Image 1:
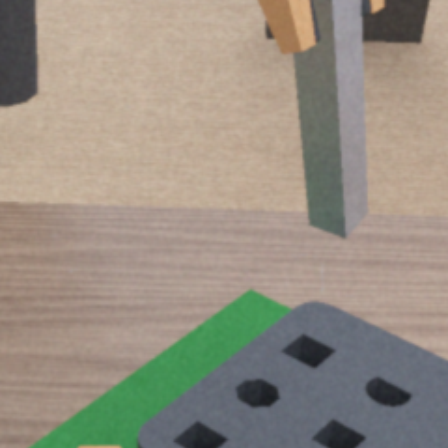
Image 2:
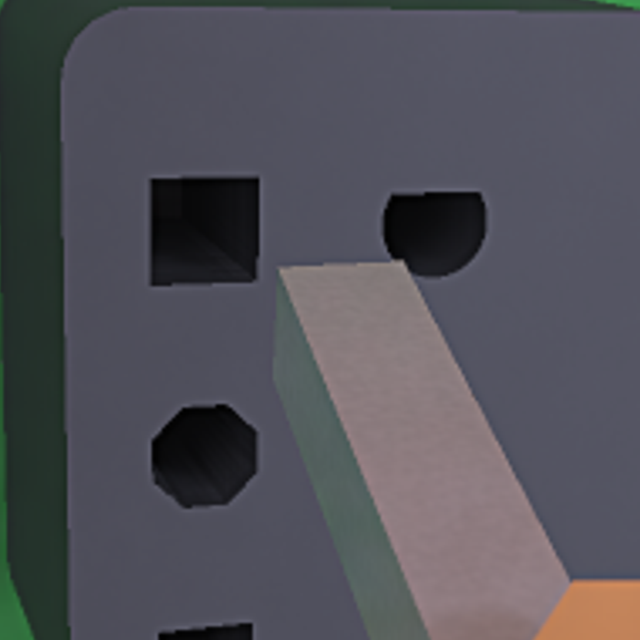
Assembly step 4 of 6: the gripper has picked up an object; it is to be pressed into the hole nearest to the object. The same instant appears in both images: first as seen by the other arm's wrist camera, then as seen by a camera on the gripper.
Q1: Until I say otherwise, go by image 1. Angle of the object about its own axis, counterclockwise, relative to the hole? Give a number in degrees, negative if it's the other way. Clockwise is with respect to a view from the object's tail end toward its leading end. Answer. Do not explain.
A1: 2
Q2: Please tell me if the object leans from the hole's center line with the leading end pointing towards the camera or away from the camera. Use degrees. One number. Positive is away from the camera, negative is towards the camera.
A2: 14
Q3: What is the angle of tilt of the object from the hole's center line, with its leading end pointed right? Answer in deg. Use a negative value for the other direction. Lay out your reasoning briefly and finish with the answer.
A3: Leading end at (338,220)
30 mm back along its center line: (331,103)
If it were straight, that would be at (362,84)
The difference has a component of 27.2 px left
At about 5.43 px/mm, that's 27.2 / 5.43 = 5.0 mm
Its tail end leans asin(5.0 / 30) = 10° that way, so its leading end points right
So: 10
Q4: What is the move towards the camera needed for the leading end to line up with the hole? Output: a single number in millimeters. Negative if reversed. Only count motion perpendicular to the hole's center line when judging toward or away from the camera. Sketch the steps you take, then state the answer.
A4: Image 1: leading end at (338,220), hole at (308,350)
Image 2: leading end at (336,316), hole at (204,230)
Let g be the gap along the axis, d the offset away from image 1's camera, and s the offset to the right in image 1
s ≈ 1.6 mm
In image 1 it looks 27.6 mm out along the axis: 0.79 g + 0.61 d = 27.6
In image 2 it looks 10.7 mm out along the axis: 0.27 g - 0.9 d + 0.35 s = 10.7
Solving: g = 35.4 mm, d = -0.6 mm
So: -0.6
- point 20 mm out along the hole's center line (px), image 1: (320,278)
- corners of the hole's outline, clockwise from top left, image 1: (280,351), (303,333), (336,350), (314,369)
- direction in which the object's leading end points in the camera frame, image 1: [0.21, 0.66, 0.73]
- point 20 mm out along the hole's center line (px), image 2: (260,277)
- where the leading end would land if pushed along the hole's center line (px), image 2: (224,227)
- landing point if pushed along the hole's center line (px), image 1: (315,353)
